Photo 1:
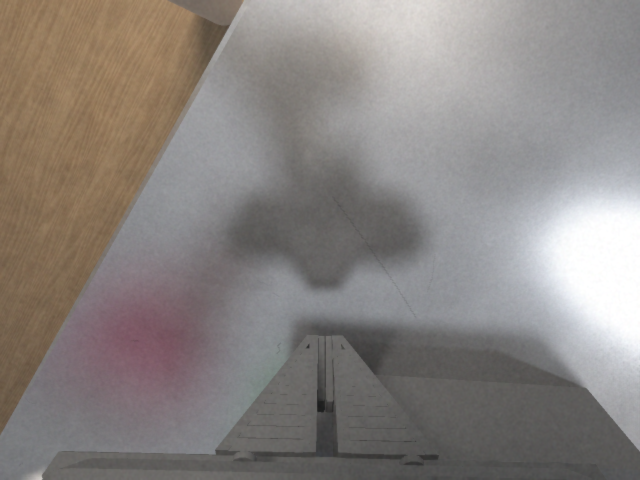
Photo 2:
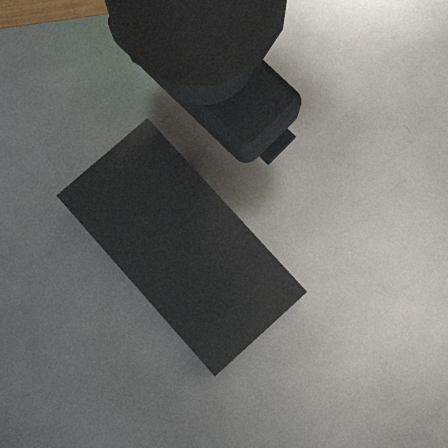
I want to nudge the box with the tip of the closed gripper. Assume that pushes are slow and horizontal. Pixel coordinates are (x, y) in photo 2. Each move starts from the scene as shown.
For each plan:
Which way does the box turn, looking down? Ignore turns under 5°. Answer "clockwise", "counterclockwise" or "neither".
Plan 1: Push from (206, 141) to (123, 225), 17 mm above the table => counterclockwise
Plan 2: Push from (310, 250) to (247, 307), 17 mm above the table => clockwise
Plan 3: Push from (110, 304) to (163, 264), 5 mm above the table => neither
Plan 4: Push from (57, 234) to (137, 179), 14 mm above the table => clockwise
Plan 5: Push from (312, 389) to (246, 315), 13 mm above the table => neither
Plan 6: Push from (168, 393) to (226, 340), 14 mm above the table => counterclockwise
